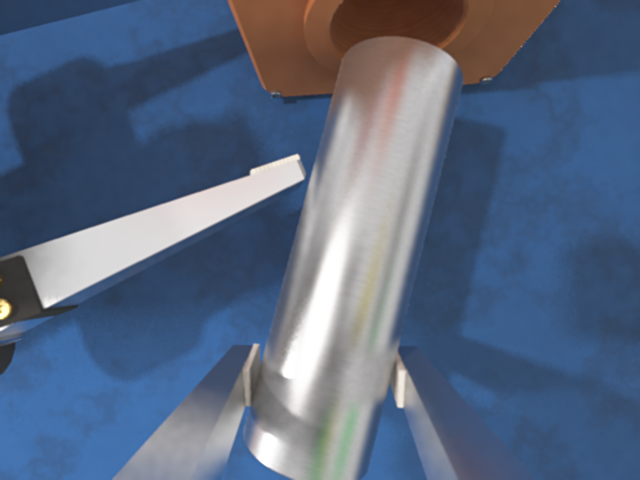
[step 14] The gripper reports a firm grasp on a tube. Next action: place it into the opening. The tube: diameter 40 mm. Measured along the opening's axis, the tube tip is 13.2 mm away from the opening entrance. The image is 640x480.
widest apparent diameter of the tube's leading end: 123 px
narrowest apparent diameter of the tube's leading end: 72 px
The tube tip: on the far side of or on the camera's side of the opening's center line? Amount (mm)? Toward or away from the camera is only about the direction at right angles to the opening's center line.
far side, 5.5 mm
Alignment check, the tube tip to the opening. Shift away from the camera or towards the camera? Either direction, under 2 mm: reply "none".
towards
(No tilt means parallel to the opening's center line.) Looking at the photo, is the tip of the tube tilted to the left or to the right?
To the right.
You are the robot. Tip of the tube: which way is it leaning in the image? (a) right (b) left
a
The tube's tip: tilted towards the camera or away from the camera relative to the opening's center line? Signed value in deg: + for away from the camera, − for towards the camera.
5
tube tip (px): (399, 79)
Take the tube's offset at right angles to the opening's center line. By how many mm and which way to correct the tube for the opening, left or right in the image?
0.7 mm left
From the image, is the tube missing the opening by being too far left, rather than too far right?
No
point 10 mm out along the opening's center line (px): (396, 60)
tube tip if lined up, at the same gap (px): (396, 70)
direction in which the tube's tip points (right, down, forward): [0.25, -0.97, 0.05]
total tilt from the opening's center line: 17°
